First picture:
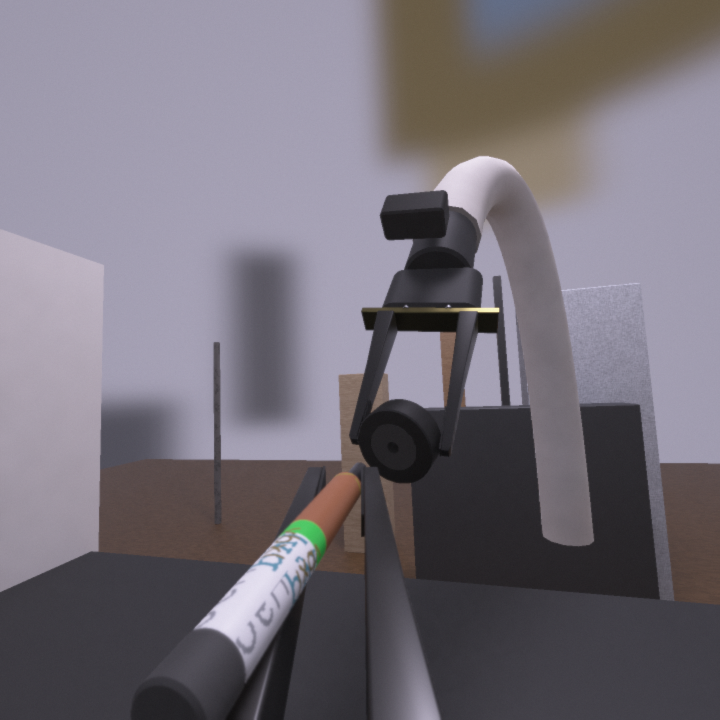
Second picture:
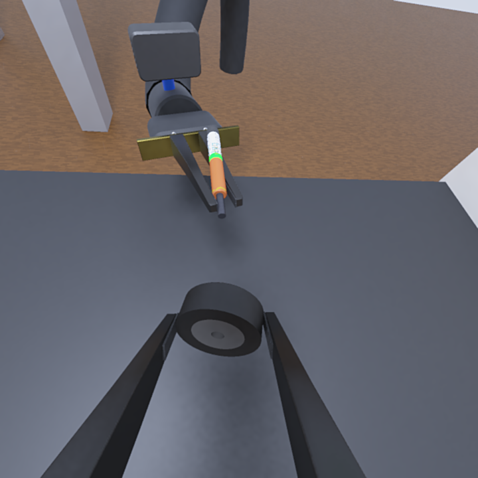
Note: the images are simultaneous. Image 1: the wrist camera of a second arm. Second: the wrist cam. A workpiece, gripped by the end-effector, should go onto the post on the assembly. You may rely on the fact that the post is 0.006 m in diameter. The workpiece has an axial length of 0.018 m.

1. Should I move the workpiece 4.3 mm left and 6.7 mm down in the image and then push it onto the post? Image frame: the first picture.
No. That move goes the wrong way. Swing the workpiece's tail end 16 deg left and 14 deg down in the image, pivoting on its leading end. Move the workpiece 4.3 mm left and 6.7 mm up in the image. Then push it straight on.

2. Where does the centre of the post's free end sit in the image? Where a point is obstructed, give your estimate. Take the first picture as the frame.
[360, 469]

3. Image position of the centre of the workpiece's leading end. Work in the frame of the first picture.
[392, 447]

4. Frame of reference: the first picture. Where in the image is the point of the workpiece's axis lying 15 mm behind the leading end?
[402, 436]

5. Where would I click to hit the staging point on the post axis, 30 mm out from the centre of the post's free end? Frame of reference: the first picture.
[373, 451]

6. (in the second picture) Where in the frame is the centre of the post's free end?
[222, 216]

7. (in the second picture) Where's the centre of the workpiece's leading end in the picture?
[224, 307]

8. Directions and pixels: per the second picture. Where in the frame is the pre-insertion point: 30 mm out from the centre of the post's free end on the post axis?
[225, 250]

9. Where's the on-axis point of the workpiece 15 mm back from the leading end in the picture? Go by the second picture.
[218, 330]

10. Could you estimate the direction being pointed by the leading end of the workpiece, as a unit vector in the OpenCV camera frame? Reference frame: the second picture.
[0.15, -0.63, 0.76]

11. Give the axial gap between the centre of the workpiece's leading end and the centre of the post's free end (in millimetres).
65.8 mm

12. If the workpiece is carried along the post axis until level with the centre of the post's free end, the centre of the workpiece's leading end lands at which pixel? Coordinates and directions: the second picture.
[216, 222]

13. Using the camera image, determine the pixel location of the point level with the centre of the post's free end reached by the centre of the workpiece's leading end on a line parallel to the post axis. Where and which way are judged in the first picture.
[370, 486]

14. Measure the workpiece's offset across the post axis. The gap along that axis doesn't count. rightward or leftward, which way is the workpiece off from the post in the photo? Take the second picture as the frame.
leftward

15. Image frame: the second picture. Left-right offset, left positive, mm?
4.7 mm

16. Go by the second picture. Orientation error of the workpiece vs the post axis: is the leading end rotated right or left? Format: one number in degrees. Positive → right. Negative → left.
+15

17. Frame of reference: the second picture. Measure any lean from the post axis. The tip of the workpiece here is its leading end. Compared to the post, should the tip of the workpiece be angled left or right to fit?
Left.
